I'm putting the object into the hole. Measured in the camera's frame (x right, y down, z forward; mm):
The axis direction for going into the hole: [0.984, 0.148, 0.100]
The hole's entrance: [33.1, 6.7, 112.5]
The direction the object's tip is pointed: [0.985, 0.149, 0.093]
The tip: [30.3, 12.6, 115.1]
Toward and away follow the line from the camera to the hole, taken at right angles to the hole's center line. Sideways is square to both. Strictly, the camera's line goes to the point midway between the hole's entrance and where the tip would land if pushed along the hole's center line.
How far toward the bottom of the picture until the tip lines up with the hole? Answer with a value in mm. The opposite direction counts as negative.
-6

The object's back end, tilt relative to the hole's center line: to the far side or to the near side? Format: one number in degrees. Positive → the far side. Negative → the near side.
0.4

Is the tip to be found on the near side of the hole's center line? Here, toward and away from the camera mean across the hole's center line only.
no

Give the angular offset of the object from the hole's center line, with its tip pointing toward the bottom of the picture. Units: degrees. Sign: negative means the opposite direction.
0.0
